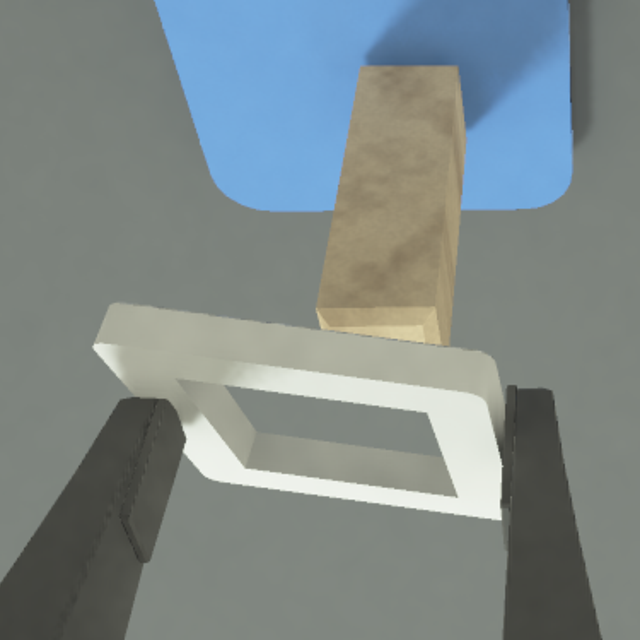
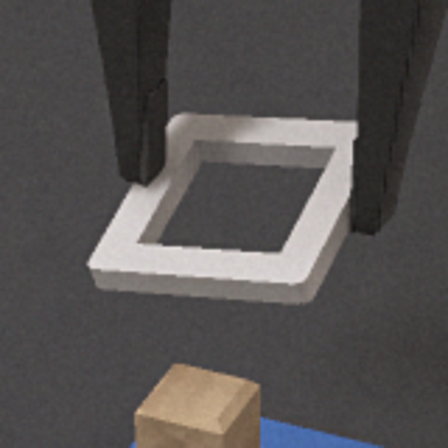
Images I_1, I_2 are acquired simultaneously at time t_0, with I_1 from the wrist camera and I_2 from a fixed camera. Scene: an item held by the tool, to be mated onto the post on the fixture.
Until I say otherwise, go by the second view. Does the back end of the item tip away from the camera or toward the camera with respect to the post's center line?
toward
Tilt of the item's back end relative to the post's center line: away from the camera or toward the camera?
toward
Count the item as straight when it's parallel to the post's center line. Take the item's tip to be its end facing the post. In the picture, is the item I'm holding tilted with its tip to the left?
No
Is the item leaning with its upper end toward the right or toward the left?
Its upper end is leaning toward the left.
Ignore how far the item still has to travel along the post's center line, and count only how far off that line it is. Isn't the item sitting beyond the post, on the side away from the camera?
Yes
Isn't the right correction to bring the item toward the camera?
Yes
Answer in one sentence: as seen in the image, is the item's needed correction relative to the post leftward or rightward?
Its needed correction is leftward.
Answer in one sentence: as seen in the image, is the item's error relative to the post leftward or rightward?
Its error is rightward.
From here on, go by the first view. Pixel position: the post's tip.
[382, 354]
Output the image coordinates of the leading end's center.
[339, 403]
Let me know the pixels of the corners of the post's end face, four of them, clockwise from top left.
[329, 327], [422, 325], [431, 381], [344, 383]
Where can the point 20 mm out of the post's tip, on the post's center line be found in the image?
[366, 478]
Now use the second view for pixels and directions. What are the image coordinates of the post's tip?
[197, 390]
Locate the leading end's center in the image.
[244, 217]
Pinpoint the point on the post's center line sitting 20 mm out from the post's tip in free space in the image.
[197, 287]
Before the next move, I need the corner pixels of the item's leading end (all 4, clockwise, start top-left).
[182, 134], [393, 145], [310, 306], [92, 289]
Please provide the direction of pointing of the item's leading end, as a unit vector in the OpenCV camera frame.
[0.27, 0.77, 0.58]
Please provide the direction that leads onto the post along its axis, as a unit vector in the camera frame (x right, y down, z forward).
[0.01, 0.87, 0.49]
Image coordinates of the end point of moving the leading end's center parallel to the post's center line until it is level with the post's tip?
[243, 332]
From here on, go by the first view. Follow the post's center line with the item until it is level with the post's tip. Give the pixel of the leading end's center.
[362, 258]
